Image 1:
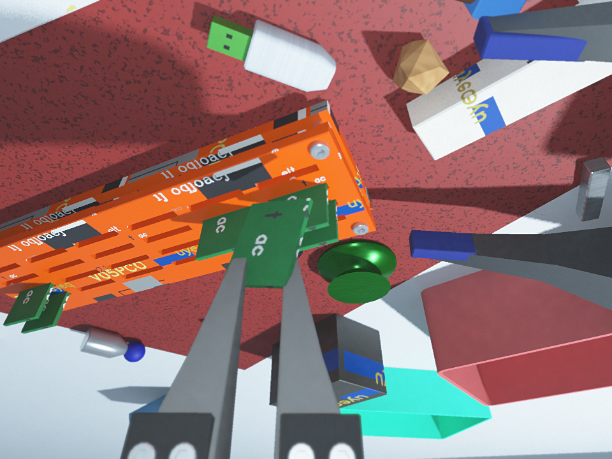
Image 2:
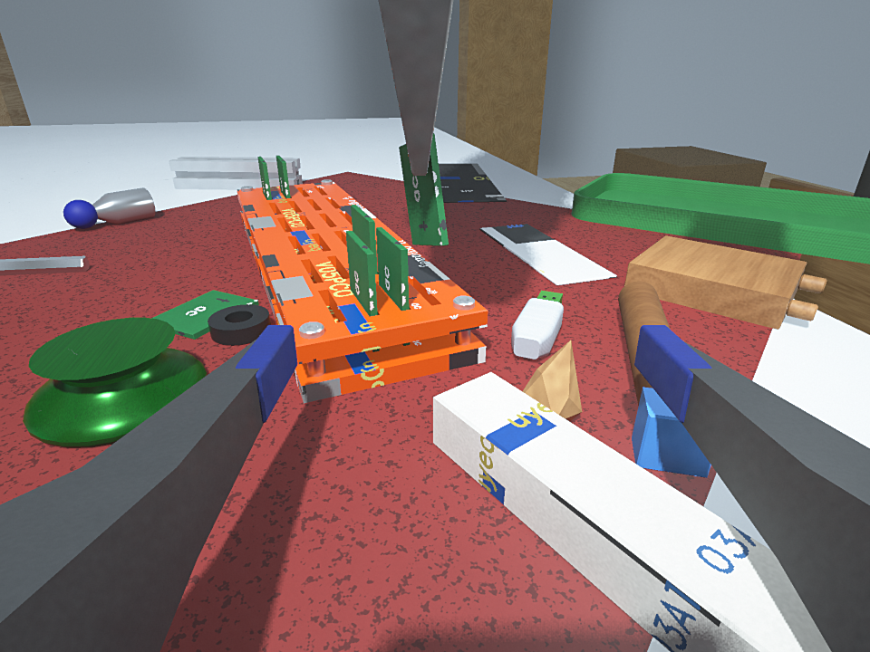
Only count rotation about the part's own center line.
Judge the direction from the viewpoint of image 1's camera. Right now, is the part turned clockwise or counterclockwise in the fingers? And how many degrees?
27 degrees counterclockwise

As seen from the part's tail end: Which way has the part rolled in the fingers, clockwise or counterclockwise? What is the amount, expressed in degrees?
27 degrees counterclockwise
